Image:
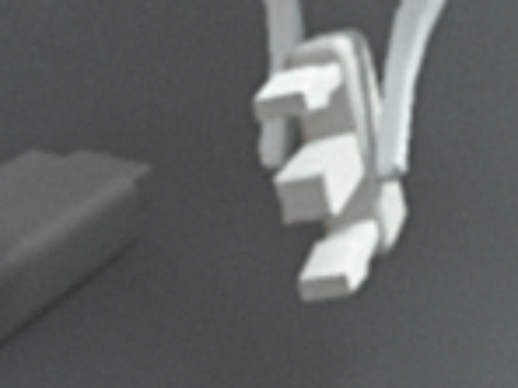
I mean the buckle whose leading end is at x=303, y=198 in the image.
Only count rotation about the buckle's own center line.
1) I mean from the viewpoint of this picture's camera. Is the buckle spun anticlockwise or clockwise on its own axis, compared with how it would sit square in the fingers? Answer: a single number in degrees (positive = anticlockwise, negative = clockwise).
15
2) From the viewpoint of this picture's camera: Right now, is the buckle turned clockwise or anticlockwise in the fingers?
anticlockwise
